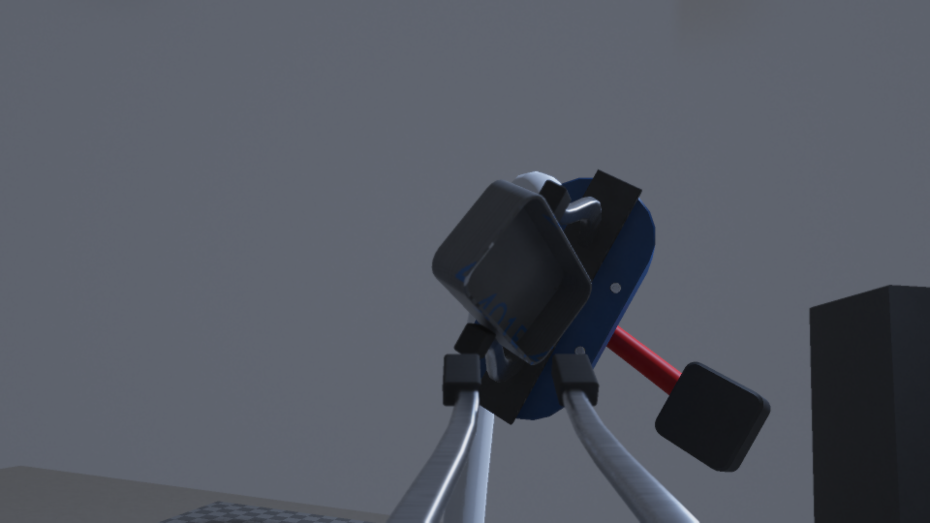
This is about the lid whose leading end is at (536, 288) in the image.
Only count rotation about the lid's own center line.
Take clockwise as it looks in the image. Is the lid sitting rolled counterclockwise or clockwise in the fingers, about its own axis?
Clockwise

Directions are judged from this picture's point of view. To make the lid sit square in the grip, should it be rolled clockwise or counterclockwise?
Counterclockwise

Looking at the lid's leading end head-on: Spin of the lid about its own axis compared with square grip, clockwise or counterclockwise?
Clockwise

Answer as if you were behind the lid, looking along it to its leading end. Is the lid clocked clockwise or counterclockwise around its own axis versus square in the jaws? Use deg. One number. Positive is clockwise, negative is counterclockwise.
-14
